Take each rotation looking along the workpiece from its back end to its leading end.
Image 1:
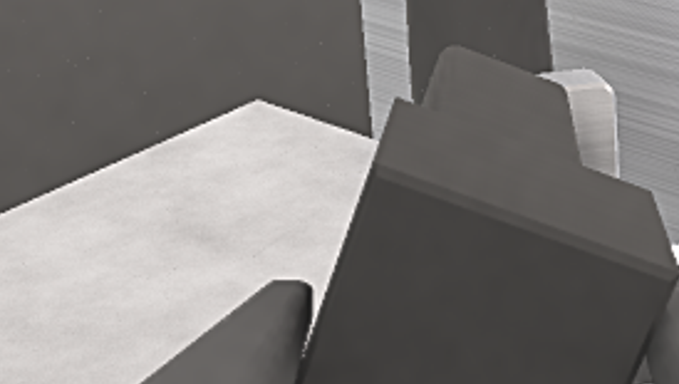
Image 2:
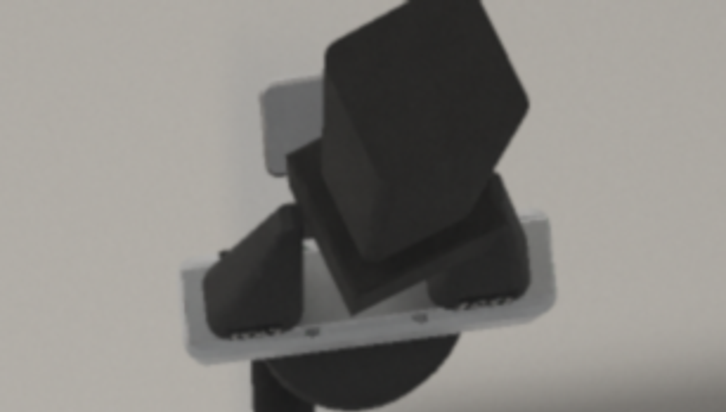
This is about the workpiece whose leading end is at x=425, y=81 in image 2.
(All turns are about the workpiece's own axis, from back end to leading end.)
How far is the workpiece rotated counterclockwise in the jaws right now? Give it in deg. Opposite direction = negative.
-19
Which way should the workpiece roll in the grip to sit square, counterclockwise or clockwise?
counterclockwise
